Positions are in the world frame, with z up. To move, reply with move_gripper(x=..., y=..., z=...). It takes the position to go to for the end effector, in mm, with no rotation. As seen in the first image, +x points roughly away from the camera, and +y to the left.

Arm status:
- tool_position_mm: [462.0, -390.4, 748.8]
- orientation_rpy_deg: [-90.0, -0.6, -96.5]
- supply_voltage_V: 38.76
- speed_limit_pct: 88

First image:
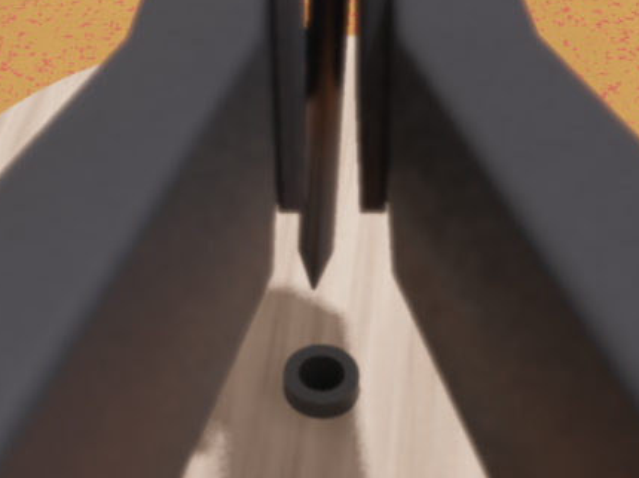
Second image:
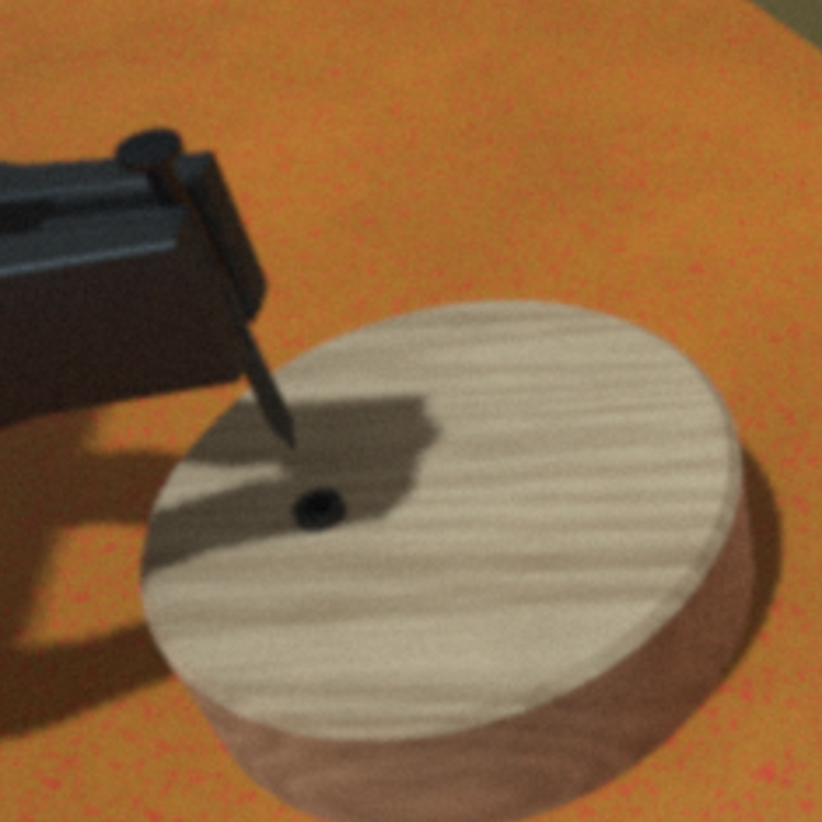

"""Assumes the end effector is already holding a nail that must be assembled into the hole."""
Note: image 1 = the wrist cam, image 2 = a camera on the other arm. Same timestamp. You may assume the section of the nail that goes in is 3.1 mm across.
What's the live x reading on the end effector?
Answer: 462.0
